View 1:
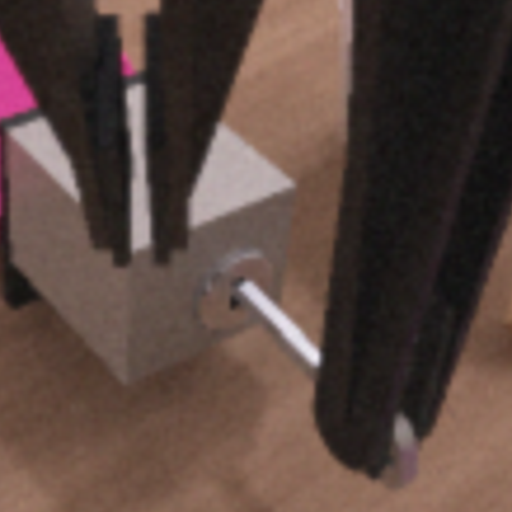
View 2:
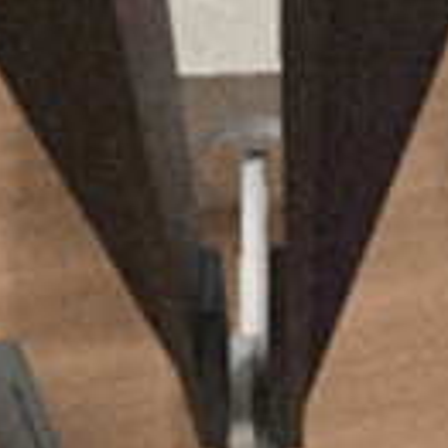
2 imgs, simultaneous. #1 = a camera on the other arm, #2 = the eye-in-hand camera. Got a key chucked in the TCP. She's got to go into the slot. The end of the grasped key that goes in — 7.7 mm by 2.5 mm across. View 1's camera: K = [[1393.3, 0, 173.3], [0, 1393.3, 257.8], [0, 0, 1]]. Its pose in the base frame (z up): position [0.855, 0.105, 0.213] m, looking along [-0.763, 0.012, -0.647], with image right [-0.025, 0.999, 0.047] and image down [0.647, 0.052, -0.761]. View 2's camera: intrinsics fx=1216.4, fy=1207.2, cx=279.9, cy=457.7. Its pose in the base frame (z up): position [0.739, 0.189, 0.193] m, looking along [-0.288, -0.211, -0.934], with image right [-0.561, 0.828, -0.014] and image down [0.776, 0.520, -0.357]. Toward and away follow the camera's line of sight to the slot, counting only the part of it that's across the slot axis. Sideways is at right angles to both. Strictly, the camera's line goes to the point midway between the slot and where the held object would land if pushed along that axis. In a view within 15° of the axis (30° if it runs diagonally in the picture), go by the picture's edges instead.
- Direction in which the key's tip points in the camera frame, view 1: [-0.54, -0.59, 0.60]
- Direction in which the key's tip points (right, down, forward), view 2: [-0.01, -0.94, 0.33]
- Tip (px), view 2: (255, 160)
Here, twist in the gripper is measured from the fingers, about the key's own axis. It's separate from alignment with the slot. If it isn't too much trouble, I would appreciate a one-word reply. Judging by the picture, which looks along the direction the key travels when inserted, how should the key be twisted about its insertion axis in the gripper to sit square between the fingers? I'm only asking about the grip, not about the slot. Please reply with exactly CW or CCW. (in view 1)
CW
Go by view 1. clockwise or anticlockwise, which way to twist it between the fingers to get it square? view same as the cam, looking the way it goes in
clockwise
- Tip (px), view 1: (237, 287)
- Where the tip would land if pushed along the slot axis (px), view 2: (255, 159)
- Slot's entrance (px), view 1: (237, 293)
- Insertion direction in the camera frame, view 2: [-0.04, -0.93, 0.36]
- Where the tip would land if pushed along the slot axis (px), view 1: (236, 287)
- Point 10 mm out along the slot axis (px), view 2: (260, 219)
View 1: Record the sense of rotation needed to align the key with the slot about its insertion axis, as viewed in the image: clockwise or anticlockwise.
clockwise
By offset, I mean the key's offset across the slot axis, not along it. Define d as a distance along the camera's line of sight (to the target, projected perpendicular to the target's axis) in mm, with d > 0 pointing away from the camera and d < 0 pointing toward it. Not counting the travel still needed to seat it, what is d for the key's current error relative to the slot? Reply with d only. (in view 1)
-2
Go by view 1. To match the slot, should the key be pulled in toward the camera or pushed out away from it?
Pushed out
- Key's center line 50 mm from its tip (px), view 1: (399, 458)
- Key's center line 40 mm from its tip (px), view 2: (255, 394)
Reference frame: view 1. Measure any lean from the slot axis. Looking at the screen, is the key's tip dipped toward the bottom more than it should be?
No
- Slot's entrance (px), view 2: (257, 165)
